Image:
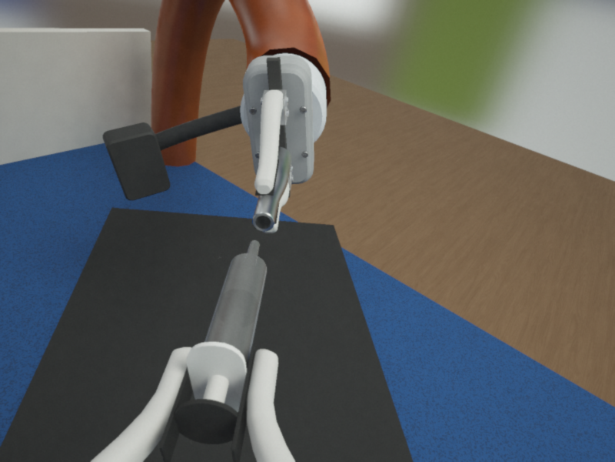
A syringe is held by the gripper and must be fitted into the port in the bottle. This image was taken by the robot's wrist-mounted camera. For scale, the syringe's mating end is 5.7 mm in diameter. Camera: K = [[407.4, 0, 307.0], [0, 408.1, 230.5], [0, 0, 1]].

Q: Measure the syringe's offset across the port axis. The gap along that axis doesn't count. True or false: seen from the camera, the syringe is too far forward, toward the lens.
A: False
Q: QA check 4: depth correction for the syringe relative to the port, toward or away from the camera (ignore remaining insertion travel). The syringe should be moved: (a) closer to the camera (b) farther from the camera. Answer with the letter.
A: a
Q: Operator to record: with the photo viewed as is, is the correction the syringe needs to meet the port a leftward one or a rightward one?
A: Rightward
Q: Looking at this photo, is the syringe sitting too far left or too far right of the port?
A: It's sitting too far left.
